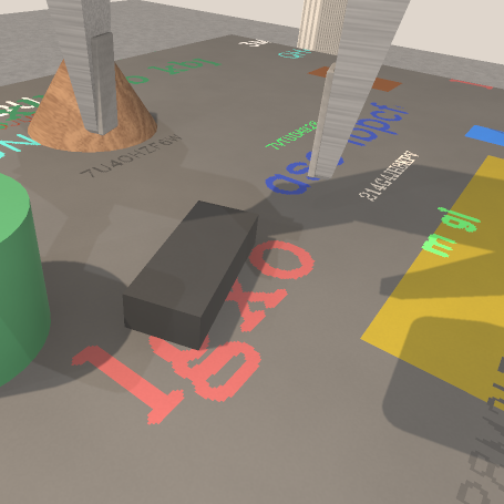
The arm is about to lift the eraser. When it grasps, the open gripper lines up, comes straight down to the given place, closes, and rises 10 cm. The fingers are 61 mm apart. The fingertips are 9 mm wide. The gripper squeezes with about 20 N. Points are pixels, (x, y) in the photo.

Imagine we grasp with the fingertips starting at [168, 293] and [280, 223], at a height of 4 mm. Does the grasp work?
No.
